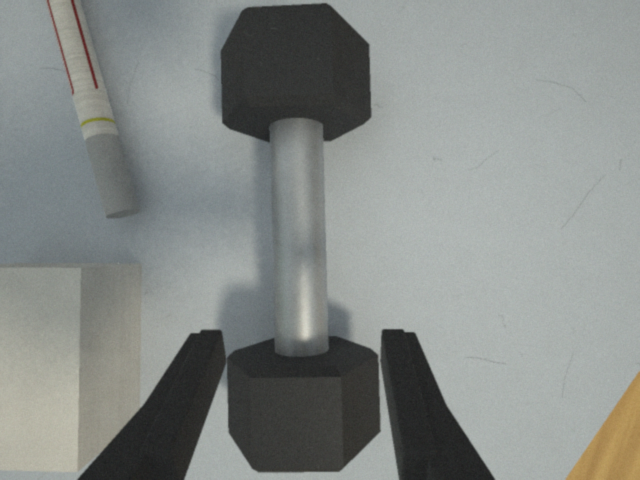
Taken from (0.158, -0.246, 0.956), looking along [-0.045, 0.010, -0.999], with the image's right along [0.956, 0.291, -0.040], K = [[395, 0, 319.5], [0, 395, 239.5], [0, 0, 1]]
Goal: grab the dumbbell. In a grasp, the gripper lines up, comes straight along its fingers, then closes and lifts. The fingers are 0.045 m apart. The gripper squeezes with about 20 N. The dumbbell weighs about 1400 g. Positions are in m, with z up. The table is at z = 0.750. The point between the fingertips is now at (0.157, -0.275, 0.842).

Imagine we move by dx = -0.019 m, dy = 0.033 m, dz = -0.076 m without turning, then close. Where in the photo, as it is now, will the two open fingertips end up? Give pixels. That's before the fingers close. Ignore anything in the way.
(250, 230) and (343, 228)

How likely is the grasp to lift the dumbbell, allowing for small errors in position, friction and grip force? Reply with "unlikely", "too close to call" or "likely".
likely
